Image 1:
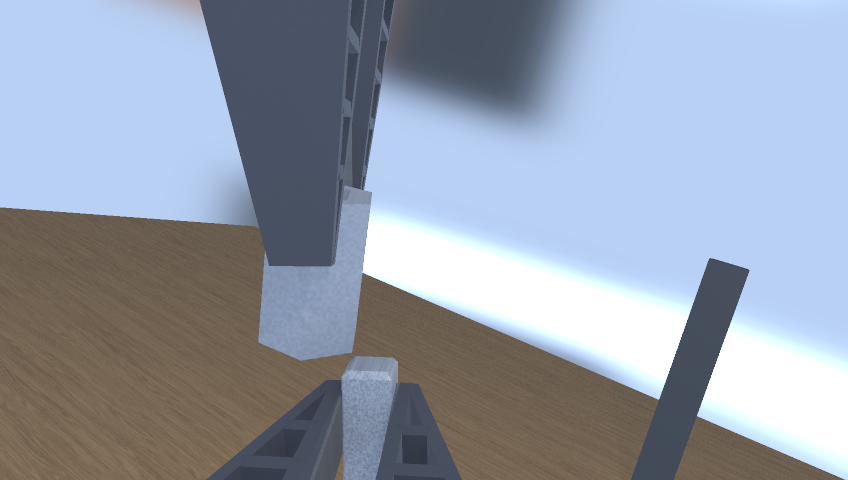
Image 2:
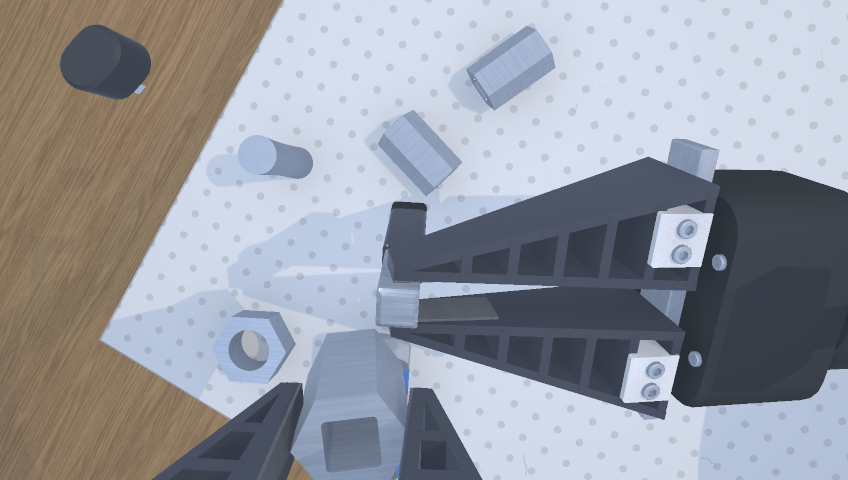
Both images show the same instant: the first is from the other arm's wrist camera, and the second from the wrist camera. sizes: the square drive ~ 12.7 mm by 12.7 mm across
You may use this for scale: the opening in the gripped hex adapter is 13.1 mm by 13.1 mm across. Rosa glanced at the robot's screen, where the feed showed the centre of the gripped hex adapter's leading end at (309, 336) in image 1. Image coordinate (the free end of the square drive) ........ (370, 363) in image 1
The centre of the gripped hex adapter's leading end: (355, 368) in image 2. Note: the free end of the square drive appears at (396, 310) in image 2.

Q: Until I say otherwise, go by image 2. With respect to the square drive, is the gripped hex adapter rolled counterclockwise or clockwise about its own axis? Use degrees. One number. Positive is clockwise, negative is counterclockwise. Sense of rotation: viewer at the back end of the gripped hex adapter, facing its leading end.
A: -7.6

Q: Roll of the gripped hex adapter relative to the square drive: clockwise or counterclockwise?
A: Counterclockwise

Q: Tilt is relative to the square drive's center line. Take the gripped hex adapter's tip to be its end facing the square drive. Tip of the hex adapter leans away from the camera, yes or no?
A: Yes

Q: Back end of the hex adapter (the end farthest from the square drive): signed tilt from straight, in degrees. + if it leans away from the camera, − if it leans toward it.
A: -8.9°

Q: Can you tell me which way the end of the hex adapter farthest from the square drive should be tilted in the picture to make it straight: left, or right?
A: Left

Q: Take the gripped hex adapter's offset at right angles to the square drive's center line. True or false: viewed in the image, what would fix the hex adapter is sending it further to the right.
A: True

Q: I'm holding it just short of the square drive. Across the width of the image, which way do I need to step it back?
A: To the right.

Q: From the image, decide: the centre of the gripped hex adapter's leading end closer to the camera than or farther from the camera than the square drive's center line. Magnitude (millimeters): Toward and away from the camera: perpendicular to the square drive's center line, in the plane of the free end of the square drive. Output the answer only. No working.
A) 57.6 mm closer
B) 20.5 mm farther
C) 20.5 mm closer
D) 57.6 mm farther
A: B
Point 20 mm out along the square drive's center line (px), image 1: (370, 287)
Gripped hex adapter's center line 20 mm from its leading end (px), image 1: (315, 268)
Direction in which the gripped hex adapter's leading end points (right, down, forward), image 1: [-0.14, 0.96, 0.26]
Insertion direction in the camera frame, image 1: [-0.01, 0.99, 0.15]
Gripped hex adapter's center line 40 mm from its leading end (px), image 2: (351, 442)
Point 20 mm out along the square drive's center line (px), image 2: (392, 346)
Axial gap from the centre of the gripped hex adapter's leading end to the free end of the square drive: 2.5 mm
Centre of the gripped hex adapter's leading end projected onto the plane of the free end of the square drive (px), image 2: (356, 364)
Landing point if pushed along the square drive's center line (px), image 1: (309, 345)
